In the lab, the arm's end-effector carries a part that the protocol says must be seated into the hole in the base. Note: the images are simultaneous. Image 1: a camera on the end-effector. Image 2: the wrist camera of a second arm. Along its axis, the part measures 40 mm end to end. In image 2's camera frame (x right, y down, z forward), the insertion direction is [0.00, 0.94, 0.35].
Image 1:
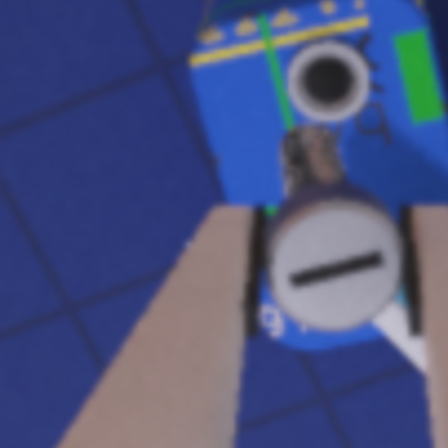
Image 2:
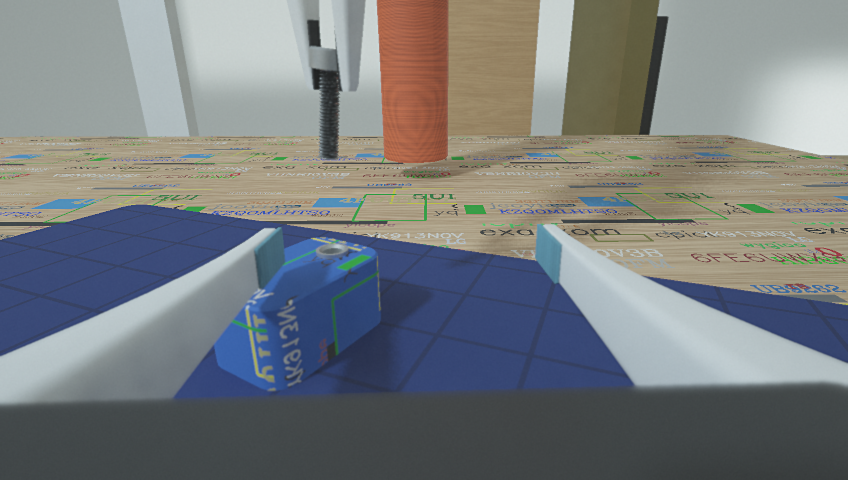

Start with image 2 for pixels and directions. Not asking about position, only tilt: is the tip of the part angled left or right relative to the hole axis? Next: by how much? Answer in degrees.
6° left
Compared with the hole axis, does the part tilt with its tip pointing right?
No
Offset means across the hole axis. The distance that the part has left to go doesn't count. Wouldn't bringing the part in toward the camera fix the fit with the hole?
Yes
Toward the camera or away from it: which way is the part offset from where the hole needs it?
Away
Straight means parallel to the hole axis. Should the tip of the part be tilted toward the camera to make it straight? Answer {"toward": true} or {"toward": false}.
{"toward": true}
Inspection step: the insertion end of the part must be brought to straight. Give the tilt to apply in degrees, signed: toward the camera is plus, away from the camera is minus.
3°
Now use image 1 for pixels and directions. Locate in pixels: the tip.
(307, 149)
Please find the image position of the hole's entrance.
(328, 82)
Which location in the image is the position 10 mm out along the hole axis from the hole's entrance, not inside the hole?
(328, 104)
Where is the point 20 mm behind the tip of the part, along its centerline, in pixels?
(320, 203)
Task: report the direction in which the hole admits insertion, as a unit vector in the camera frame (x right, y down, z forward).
[-0.01, -0.38, 0.92]
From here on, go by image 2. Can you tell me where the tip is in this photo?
(328, 157)
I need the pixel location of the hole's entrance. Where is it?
(332, 249)
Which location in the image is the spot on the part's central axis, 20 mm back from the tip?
(329, 105)
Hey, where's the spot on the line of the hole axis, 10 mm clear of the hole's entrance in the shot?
(330, 225)
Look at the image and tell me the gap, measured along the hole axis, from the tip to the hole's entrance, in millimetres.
36.6
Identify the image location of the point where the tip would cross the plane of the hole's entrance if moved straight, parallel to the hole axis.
(335, 245)
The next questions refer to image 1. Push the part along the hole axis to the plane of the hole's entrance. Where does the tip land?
(311, 61)
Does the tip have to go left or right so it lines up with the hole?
Right
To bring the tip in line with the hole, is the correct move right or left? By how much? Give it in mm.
2.8 mm right
